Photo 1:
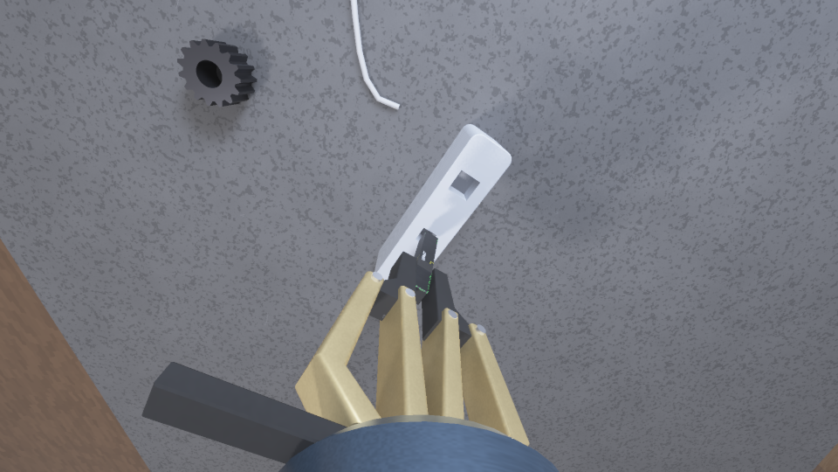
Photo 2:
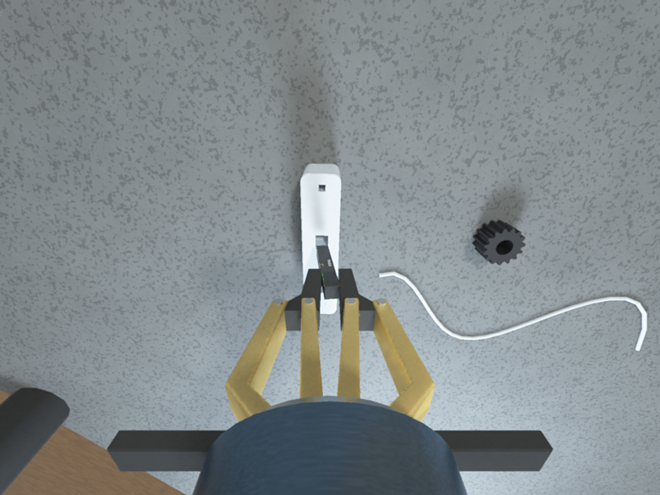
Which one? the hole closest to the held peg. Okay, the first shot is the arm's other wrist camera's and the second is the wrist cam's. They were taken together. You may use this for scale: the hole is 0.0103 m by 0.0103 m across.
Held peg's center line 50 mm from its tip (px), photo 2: (330, 284)
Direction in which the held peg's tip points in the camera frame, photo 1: [0.13, -0.43, 0.89]
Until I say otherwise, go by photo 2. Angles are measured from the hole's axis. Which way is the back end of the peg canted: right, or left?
It's canted right.
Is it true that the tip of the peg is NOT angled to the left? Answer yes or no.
no
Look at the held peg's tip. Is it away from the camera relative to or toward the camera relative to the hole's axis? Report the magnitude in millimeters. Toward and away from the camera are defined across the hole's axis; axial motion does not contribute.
Away, 3 mm
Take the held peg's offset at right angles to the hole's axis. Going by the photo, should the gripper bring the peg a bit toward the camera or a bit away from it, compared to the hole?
A bit toward the camera, 3 mm.
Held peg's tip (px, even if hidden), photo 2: (322, 250)
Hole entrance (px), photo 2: (321, 241)
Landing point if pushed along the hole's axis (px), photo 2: (322, 245)
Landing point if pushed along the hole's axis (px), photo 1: (428, 233)
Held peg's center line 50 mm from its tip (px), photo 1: (417, 283)
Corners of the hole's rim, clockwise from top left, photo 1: (423, 227), (436, 235), (428, 246), (415, 239)
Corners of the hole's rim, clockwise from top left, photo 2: (315, 235), (328, 235), (328, 247), (315, 247)
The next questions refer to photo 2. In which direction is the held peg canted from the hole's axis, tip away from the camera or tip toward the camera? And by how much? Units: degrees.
Away, 3.7°
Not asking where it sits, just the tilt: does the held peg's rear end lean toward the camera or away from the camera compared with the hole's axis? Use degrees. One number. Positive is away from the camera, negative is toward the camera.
-3.7
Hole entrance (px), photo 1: (425, 237)
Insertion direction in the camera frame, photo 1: [0.00, -0.45, 0.90]
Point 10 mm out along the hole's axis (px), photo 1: (426, 244)
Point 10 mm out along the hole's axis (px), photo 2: (321, 246)
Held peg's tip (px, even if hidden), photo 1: (428, 239)
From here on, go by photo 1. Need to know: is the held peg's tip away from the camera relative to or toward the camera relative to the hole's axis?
Toward
